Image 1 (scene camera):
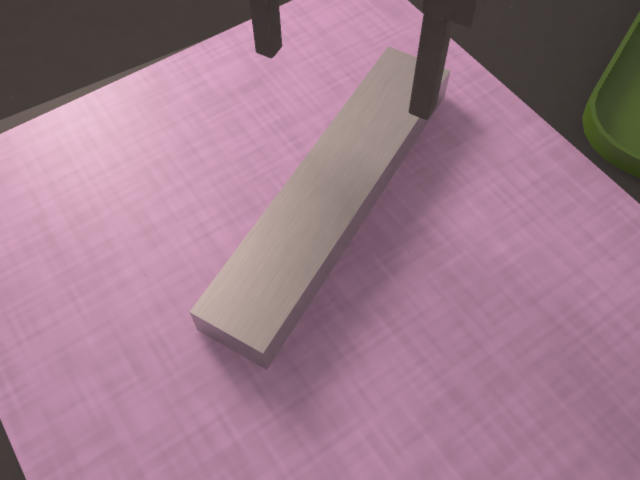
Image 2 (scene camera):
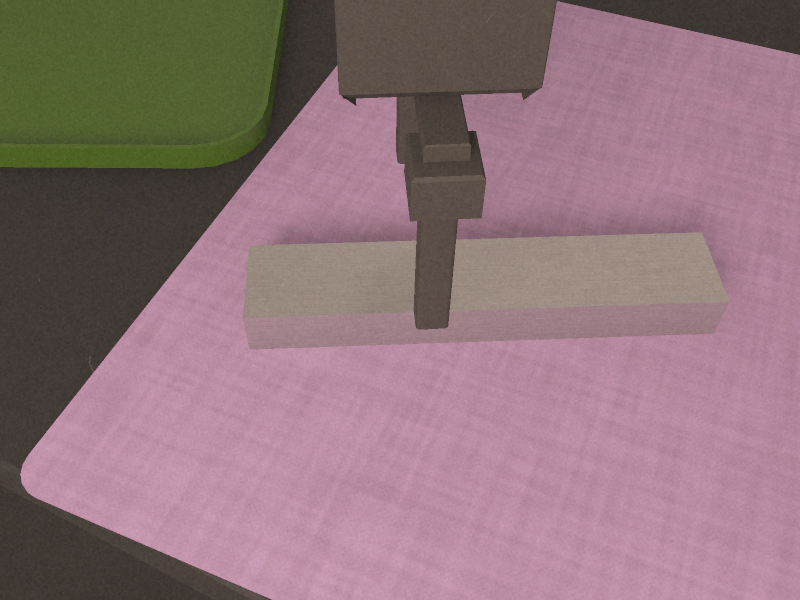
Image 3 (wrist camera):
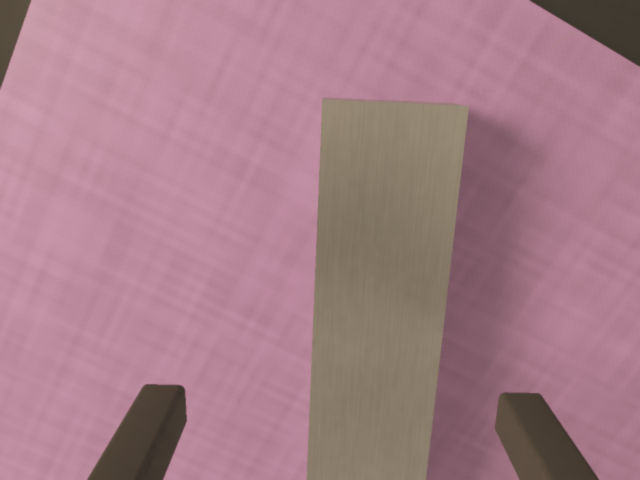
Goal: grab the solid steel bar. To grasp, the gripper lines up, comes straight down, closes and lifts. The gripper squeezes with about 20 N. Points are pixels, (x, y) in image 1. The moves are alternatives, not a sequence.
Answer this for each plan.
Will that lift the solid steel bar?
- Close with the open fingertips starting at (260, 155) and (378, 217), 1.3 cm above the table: Yes.
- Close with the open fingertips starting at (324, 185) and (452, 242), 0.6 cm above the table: No.
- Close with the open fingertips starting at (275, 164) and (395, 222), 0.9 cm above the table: Yes.
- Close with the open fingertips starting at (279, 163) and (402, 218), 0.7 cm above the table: Yes.
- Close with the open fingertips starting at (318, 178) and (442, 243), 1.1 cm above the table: No.
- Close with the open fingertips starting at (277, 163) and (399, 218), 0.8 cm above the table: Yes.
